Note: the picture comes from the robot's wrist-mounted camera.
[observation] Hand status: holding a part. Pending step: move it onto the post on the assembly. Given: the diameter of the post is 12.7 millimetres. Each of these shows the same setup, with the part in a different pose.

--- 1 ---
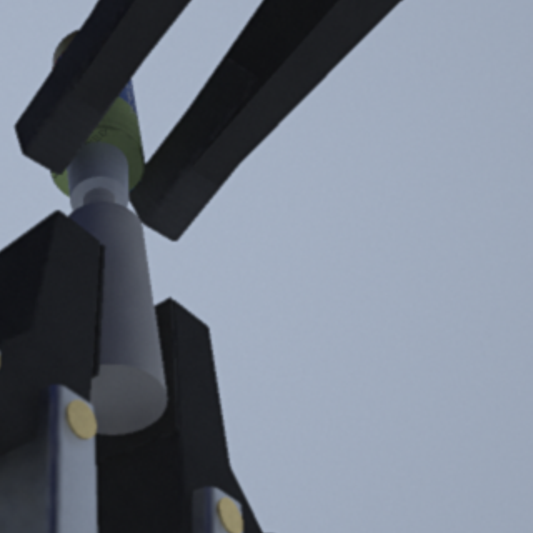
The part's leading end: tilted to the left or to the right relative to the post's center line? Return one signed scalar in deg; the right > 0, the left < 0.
0

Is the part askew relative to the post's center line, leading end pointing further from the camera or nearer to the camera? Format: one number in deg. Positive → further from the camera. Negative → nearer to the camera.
0

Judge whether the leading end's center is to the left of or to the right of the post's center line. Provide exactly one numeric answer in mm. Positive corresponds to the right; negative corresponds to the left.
0.0
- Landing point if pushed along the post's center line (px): (100,225)

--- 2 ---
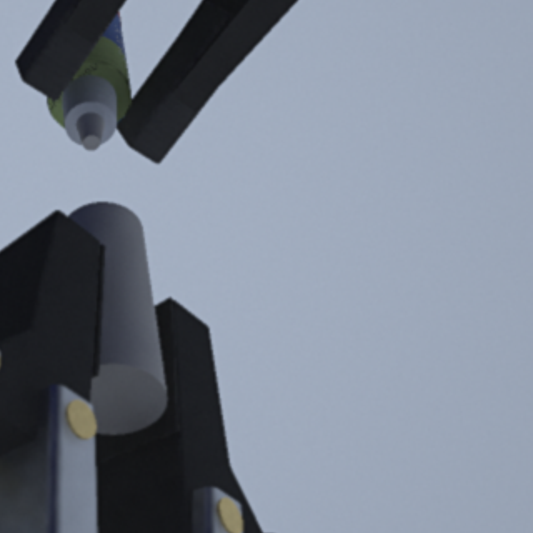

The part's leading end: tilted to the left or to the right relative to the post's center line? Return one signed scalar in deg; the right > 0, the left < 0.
0

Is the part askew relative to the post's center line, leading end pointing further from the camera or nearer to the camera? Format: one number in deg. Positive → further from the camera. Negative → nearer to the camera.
0

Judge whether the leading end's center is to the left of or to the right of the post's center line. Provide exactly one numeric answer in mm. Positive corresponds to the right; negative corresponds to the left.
0.9
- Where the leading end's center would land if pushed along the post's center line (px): (96,155)

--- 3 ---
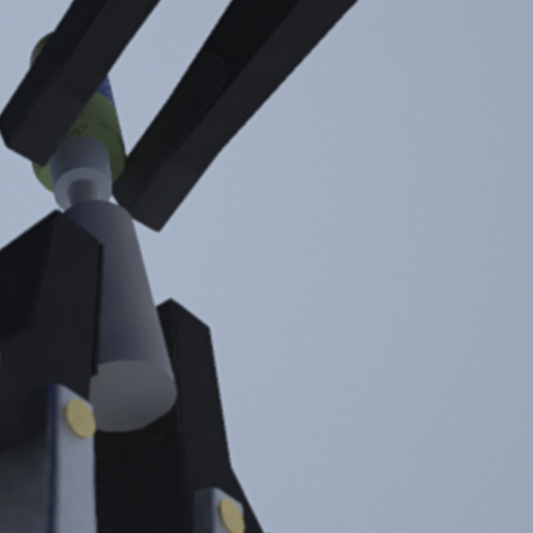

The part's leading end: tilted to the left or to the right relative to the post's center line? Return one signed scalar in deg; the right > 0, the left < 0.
-2

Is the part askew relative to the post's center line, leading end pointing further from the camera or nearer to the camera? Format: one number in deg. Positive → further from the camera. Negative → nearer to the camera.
-1

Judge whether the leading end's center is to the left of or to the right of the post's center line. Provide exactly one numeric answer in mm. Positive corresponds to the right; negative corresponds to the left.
1.0
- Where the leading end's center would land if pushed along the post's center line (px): (91,219)

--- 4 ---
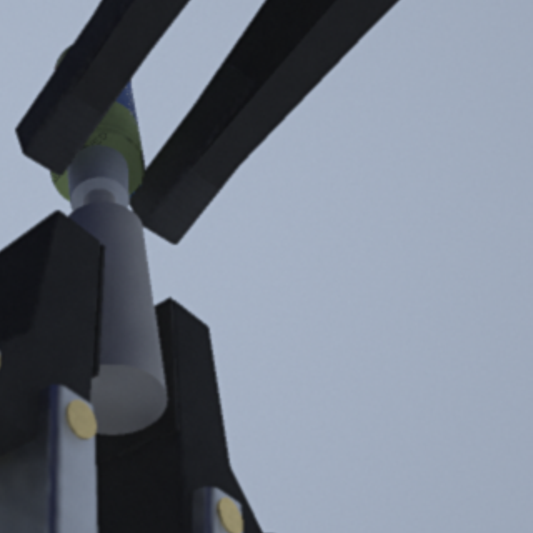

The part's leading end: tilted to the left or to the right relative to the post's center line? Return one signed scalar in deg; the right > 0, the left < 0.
0

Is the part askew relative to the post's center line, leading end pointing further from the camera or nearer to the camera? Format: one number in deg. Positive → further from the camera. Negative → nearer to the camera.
-3

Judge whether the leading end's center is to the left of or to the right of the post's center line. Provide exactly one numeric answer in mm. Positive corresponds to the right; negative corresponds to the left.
0.0
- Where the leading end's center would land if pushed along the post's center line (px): (100,225)

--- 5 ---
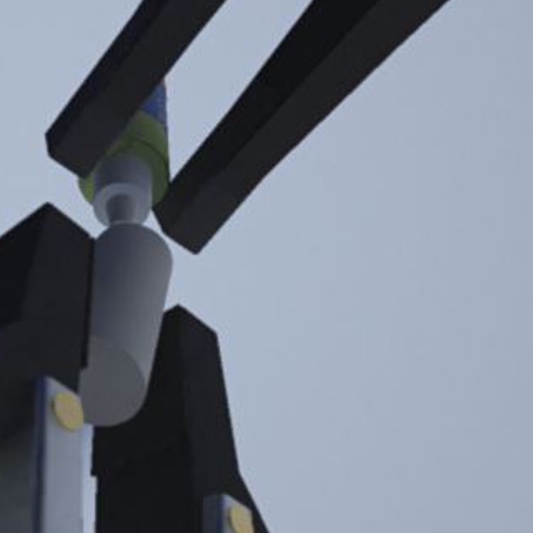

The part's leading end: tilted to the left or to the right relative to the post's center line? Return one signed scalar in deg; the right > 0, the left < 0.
8

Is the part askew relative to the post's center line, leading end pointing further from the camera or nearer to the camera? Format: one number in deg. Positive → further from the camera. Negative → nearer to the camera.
7

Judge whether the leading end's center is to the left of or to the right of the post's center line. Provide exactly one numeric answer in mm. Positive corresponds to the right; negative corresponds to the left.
2.4
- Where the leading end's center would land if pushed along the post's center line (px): (132,241)

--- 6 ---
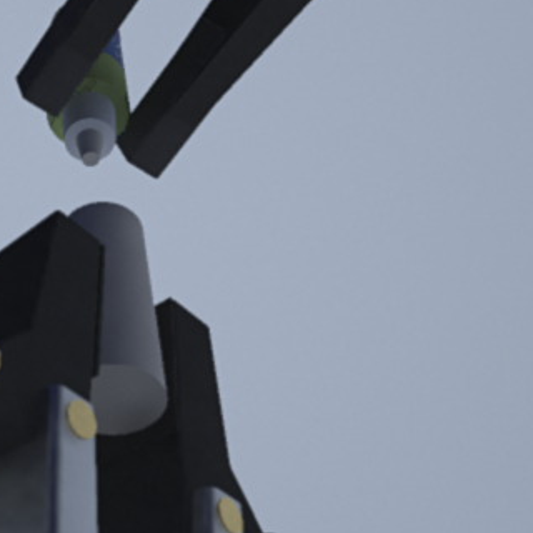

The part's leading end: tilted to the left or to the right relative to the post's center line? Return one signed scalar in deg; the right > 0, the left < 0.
0

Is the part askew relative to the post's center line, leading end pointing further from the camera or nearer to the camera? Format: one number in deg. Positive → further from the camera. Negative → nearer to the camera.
0

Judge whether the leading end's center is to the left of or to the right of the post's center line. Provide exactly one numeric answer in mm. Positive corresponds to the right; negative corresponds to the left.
1.3
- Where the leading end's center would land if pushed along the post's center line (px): (96,154)

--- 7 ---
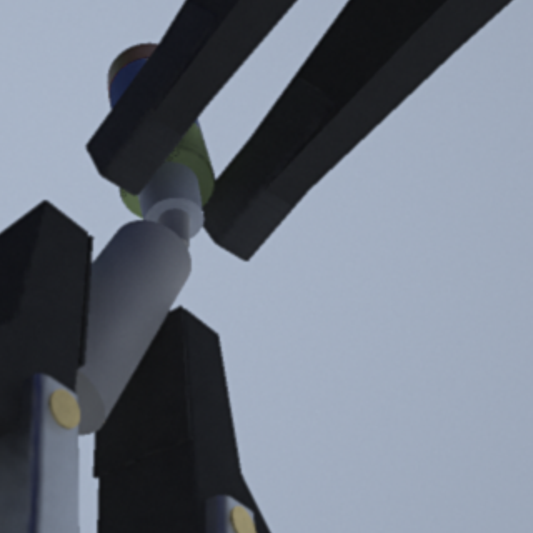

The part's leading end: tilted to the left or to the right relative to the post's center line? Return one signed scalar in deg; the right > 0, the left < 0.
26

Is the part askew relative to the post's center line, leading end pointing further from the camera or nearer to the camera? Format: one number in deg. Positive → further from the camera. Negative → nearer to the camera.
9

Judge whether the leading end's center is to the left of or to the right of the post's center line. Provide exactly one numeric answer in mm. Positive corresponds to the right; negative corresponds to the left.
-5.2
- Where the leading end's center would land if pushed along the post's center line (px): (149,242)

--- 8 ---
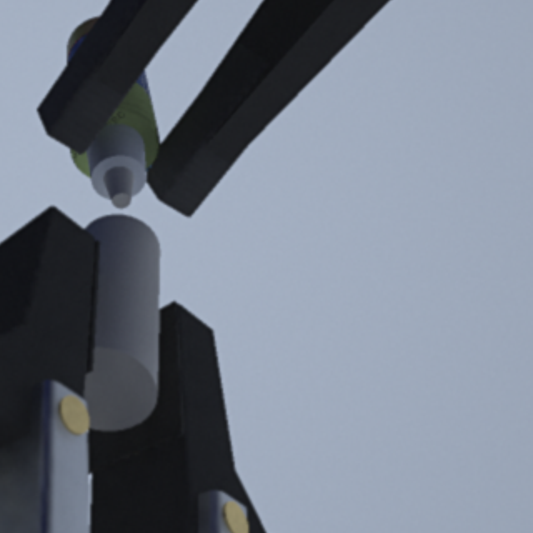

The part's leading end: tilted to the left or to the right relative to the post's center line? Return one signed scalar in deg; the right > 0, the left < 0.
7

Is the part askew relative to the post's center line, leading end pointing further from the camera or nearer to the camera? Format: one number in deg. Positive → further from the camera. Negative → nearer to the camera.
9

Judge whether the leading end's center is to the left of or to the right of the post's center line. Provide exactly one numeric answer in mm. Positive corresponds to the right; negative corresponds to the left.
-1.6
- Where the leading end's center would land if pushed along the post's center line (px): (114,206)
